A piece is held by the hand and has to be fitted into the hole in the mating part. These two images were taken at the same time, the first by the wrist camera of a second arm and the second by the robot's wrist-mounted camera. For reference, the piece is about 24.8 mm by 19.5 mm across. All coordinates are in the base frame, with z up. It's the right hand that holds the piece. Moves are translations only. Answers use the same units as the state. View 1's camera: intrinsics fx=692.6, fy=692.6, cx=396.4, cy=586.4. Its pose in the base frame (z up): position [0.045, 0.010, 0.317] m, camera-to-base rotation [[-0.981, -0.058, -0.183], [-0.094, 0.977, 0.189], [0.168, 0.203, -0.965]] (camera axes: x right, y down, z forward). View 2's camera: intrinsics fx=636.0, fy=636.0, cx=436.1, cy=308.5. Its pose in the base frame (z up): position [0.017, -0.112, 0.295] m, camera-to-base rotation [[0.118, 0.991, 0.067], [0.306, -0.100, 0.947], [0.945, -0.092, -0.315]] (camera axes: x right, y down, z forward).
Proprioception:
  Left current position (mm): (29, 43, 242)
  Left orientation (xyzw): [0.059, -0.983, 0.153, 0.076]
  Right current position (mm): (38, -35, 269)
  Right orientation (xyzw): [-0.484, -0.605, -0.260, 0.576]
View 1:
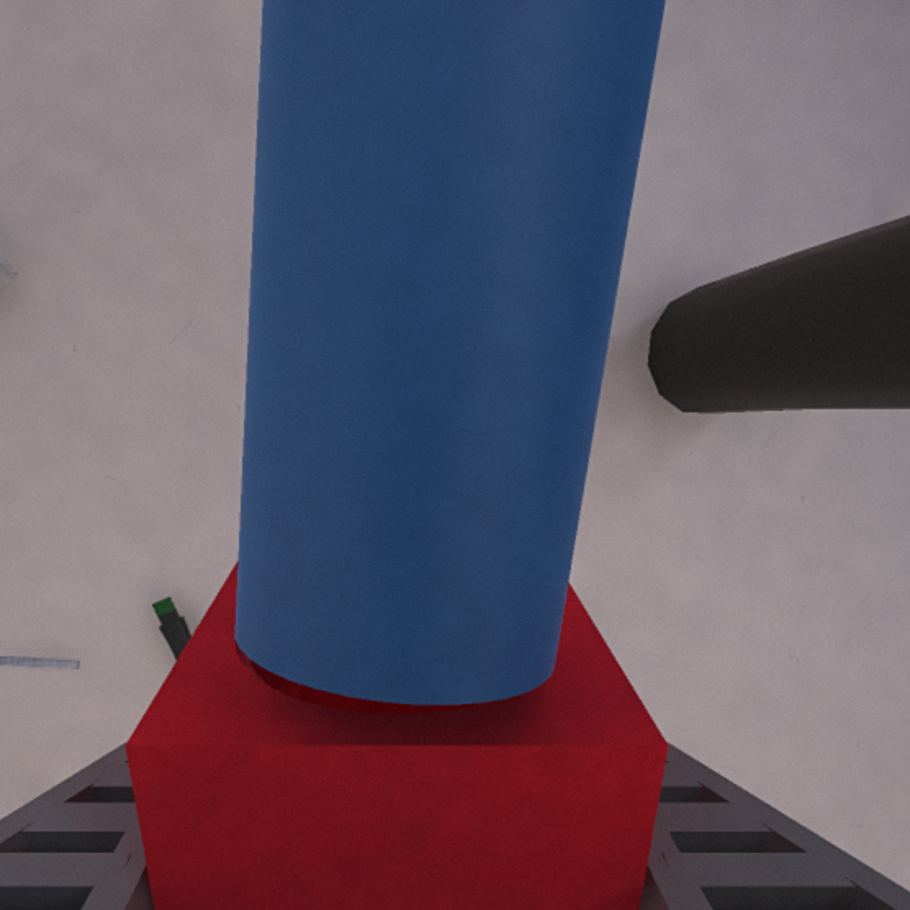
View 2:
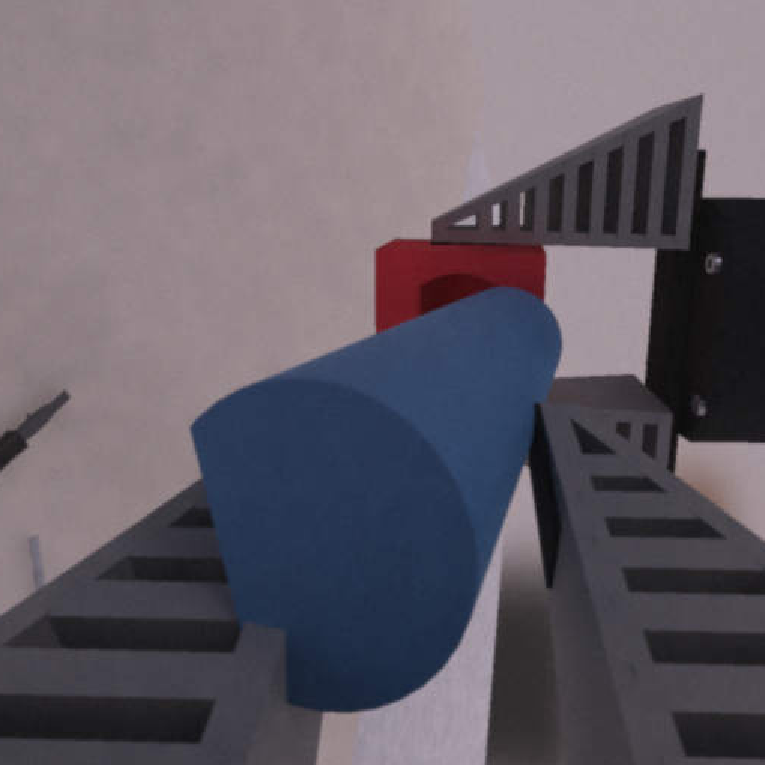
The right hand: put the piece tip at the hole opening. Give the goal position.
(36, -33, 258)
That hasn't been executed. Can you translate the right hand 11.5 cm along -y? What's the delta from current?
(0, -115, 0)
